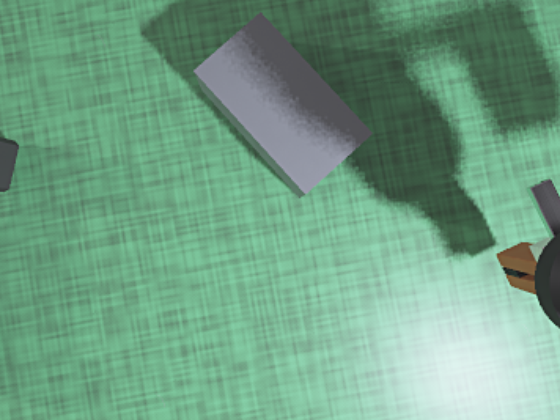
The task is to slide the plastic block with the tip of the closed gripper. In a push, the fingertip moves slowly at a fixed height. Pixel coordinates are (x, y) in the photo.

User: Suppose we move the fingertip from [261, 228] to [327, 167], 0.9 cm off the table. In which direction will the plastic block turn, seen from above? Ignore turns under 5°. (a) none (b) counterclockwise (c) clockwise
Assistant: b
